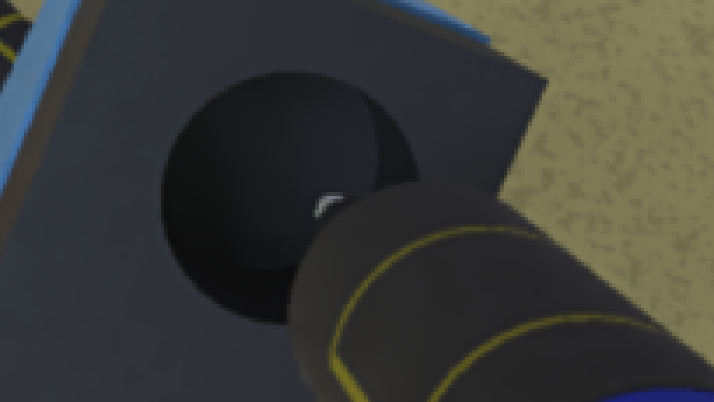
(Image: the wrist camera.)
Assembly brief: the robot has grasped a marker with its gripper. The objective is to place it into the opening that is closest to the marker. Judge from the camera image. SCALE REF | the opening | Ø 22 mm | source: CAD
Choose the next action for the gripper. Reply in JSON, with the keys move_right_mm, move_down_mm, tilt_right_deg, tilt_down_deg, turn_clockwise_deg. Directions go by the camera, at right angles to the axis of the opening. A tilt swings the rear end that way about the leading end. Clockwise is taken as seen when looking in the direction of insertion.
{"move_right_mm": -2.9, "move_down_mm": -0.1, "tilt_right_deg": -2, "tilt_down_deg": -1, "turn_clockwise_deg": 0}
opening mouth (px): (289, 199)
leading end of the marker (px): (329, 206)
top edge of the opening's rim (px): (293, 71)
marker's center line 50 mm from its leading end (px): (448, 340)
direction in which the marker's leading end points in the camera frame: [0.03, -0.16, 0.99]
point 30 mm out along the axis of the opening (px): (333, 261)
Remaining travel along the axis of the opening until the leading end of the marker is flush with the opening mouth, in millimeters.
Hard to tell when looking along the axis: about 0 to 17 mm. A look from the side would help.
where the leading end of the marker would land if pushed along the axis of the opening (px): (324, 200)
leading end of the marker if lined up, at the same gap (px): (294, 205)
